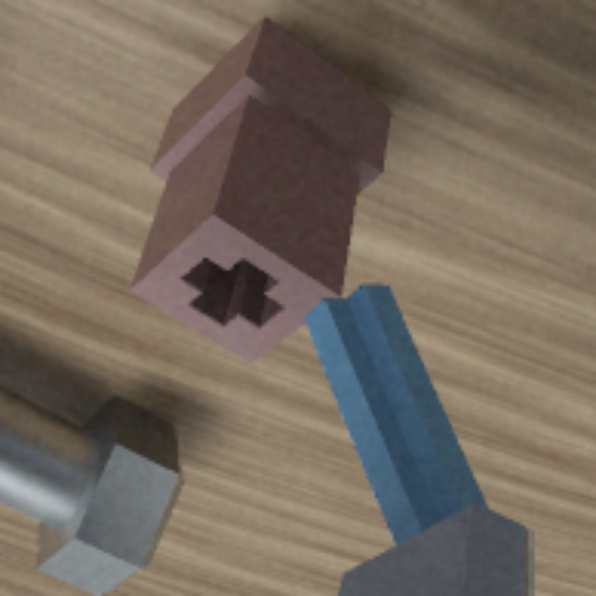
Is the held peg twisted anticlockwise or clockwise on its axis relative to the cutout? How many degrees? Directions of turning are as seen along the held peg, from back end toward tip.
anticlockwise, 2°
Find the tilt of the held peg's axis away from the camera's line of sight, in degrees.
66°
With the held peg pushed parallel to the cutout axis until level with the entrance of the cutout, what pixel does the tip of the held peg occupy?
[351, 275]
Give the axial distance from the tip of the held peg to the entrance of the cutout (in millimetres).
4.6 mm
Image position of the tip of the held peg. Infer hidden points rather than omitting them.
[347, 306]
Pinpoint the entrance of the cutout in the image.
[233, 294]
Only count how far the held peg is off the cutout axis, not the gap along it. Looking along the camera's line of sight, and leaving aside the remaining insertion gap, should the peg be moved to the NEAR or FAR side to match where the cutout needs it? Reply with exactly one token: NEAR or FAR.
FAR
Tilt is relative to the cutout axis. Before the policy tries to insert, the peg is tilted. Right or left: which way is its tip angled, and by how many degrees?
Left, 28 degrees
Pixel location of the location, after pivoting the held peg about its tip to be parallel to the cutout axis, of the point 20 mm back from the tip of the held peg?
[326, 459]
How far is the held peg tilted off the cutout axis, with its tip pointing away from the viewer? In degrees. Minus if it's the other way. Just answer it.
-12
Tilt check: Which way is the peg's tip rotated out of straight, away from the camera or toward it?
The tip is rotated 12° toward the camera.
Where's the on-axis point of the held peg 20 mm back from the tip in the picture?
[417, 472]
